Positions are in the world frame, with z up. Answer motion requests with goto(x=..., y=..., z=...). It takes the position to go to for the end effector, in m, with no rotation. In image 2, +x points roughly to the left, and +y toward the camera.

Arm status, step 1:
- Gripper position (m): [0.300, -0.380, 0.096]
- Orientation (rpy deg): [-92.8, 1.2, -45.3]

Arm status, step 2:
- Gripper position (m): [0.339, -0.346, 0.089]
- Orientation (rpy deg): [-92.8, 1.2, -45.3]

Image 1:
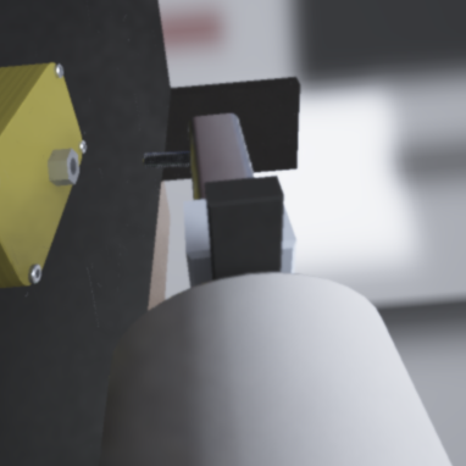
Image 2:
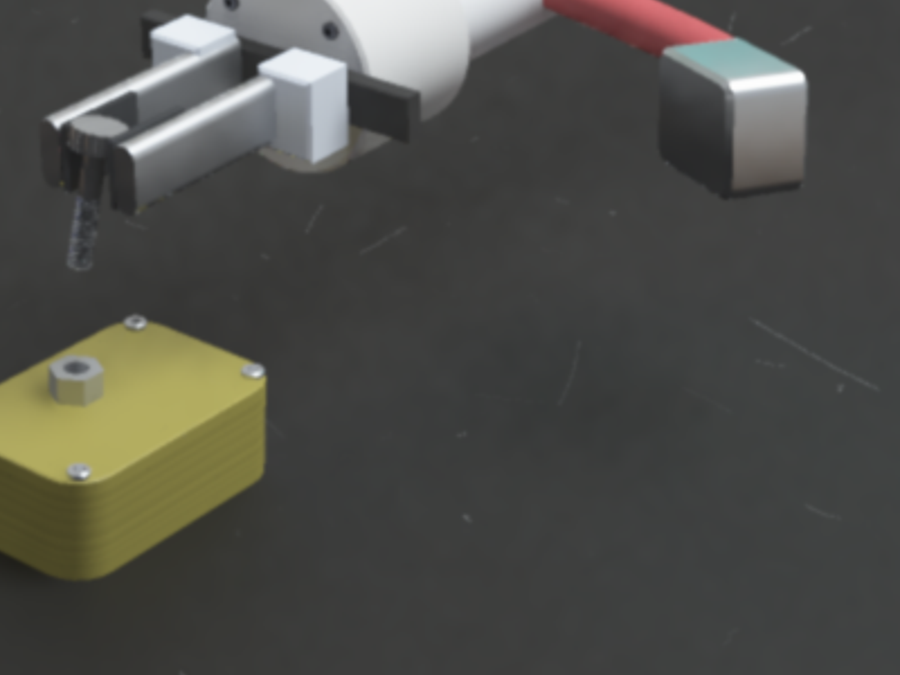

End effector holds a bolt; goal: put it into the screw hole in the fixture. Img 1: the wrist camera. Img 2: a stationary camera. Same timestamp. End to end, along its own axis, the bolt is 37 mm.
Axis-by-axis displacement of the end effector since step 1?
[0.039, 0.034, -0.007]
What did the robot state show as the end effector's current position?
[0.339, -0.346, 0.089]
